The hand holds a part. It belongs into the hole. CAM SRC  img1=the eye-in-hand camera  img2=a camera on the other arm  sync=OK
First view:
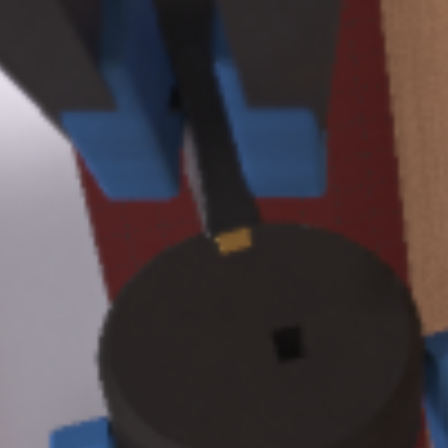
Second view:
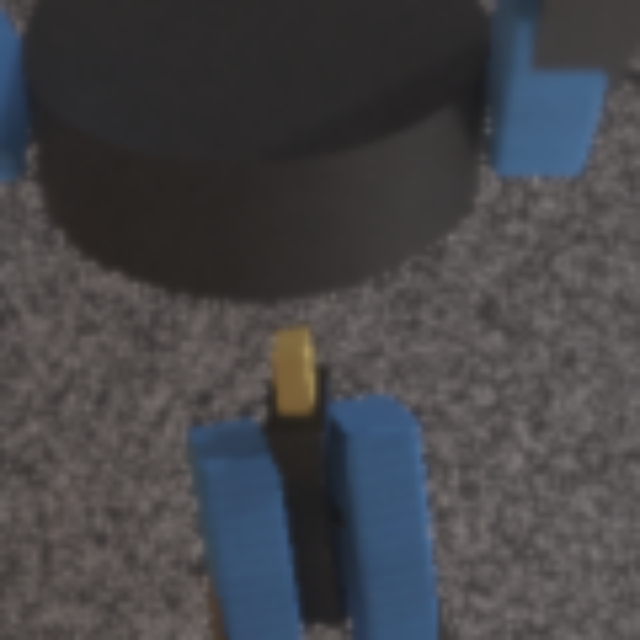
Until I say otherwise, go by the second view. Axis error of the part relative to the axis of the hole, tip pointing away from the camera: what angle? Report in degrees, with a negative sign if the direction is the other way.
5
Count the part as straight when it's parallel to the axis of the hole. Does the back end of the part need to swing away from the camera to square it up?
Yes
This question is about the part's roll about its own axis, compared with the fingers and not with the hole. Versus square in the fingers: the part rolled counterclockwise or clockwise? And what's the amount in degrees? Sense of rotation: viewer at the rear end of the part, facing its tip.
Can't tell exactly from this view: somewhere between 3° clockwise and 34° counterclockwise. I'd look again from closer, or from another side.
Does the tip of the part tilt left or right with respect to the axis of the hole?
left
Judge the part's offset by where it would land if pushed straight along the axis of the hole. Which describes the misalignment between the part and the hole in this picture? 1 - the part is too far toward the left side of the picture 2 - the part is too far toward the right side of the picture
2
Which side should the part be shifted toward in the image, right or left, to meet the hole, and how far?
Left, 5.6 mm
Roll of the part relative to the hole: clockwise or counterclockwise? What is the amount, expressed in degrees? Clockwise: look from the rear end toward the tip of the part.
Can't tell exactly from this view: somewhere between 19° clockwise and 17° counterclockwise. A closer look or another angle would help.
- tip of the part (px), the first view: (231, 235)
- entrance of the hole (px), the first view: (290, 343)
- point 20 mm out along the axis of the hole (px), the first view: (282, 235)
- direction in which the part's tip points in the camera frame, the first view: [0.04, 0.51, 0.86]
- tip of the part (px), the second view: (290, 342)
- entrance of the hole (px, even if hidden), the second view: (223, 187)
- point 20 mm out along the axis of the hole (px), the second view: (234, 346)
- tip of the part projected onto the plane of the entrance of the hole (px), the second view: (283, 179)
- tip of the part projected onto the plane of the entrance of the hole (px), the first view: (244, 345)
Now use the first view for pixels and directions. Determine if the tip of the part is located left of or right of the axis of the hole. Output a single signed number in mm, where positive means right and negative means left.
-5.7
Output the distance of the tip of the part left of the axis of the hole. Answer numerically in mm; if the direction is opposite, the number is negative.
5.7
